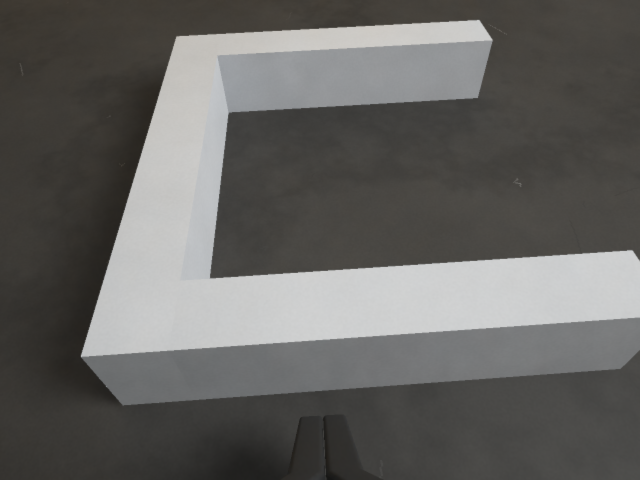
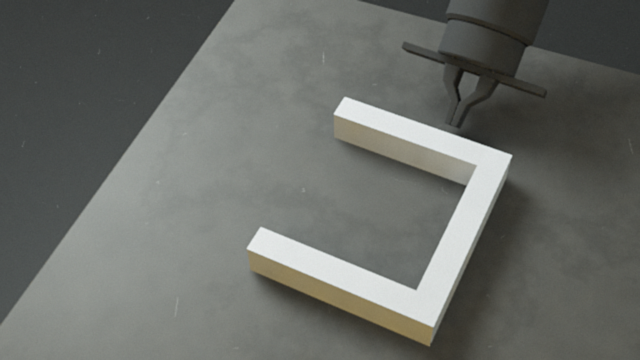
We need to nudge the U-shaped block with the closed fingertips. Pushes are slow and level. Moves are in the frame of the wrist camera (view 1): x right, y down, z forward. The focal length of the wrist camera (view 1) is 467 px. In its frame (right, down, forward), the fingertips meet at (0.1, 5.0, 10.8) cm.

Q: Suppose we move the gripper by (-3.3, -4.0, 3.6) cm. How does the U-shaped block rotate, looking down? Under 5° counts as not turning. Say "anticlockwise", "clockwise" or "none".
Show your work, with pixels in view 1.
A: The push goes from (324, 457) to (216, 274).
In view 1, it goes mostly up.
The center of mass is at (297, 166).
The push's line passes left of the center of mass.
Pushing up, left of the center of mass, turns it clockwise.
Answer: clockwise
